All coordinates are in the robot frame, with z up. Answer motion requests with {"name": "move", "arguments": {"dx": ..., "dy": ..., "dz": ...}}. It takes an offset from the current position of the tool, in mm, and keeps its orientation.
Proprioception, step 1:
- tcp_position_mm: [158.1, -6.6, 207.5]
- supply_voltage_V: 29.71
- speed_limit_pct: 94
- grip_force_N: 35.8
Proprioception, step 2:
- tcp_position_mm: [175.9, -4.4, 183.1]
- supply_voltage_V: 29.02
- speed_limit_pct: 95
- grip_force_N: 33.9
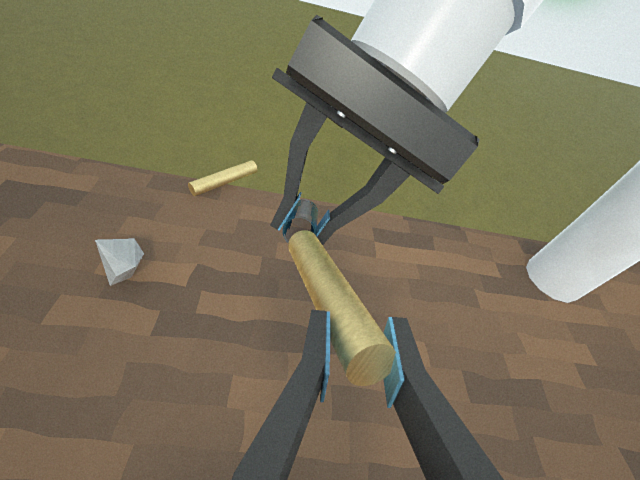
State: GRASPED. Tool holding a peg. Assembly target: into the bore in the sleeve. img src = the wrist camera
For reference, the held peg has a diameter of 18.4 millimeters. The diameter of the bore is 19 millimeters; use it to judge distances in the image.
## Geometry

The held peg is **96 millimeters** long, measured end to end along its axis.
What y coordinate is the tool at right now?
-4.4

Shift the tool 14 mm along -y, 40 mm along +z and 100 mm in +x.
{"name": "move", "arguments": {"dx": 100.0, "dy": -14.0, "dz": 40.0}}
